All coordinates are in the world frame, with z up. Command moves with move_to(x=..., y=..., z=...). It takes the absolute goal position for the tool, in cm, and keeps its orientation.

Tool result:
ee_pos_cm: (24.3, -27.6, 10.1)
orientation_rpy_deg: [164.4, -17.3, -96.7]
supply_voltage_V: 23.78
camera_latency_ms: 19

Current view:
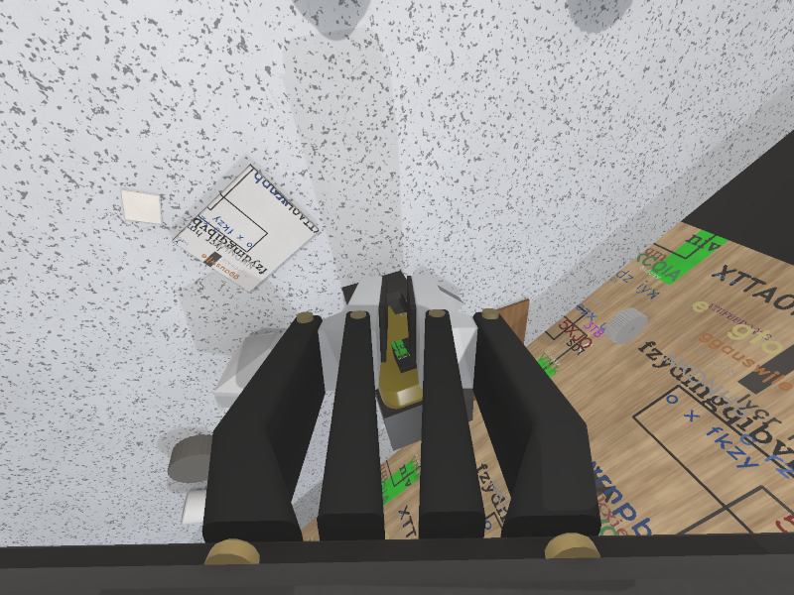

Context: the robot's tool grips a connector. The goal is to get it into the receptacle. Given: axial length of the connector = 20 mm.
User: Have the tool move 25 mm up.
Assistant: move_to(x=24.3, y=-27.6, z=12.6)
